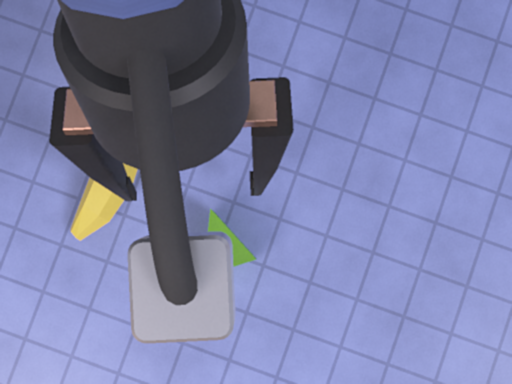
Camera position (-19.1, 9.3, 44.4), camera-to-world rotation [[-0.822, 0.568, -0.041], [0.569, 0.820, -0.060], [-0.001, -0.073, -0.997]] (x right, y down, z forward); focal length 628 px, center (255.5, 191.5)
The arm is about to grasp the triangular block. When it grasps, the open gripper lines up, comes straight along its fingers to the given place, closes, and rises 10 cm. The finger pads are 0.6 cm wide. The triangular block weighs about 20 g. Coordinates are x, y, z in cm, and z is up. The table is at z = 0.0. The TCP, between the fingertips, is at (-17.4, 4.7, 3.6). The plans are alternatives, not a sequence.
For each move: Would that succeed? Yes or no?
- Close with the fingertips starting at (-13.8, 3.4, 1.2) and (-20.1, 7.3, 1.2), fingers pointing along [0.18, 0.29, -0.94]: No
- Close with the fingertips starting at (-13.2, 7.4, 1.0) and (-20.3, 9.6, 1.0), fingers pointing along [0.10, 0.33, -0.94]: Yes
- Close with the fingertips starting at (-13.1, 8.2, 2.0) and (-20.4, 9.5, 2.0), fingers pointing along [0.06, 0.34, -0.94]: Yes
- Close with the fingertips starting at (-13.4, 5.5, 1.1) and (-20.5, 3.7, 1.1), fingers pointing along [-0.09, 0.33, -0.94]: No
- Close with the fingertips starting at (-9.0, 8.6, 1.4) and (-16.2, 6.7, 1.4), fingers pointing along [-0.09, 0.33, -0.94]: No
